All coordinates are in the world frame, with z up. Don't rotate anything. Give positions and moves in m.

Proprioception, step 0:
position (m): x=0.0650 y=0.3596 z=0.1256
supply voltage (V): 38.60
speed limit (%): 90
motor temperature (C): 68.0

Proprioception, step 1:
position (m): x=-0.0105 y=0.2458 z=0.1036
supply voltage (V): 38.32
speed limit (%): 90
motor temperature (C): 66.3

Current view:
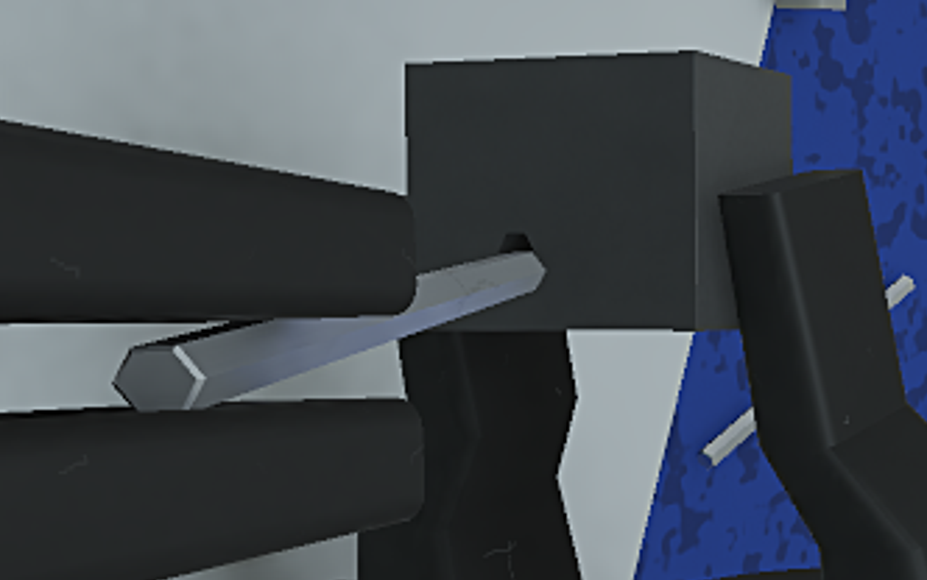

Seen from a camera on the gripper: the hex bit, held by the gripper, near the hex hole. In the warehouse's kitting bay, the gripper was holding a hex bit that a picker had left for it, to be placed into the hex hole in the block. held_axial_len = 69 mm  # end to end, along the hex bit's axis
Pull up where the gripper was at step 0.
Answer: x=0.0650 y=0.3596 z=0.1256

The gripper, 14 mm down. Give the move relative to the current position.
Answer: x=0.0000 y=0.0000 z=-0.0140
